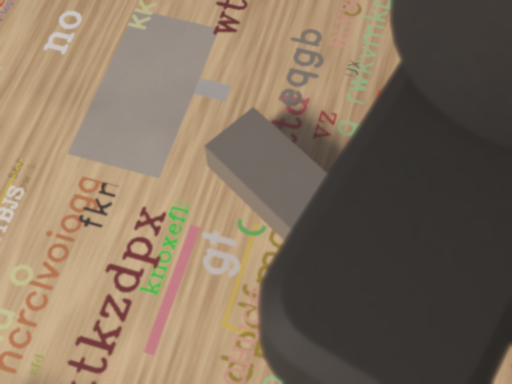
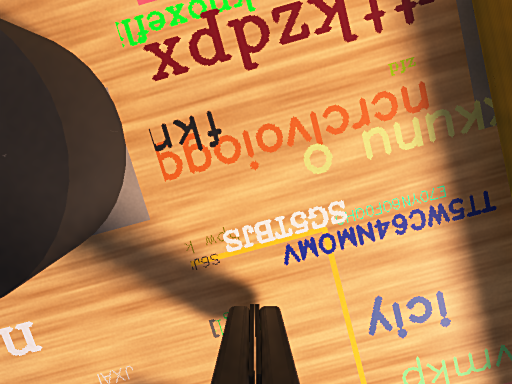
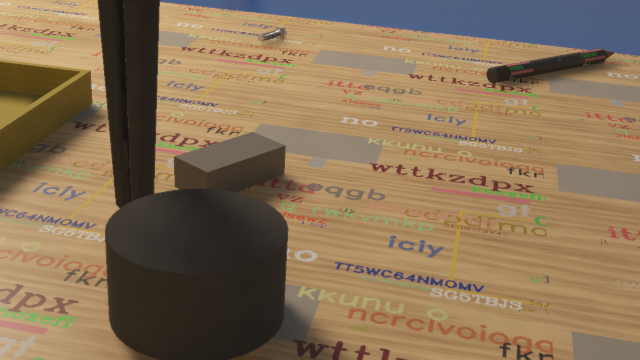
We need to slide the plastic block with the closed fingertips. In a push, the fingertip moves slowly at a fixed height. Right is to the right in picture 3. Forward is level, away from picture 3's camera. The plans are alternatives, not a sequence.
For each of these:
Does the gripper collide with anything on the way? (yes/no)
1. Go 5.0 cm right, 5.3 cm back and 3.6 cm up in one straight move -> yes
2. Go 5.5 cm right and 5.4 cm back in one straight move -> yes
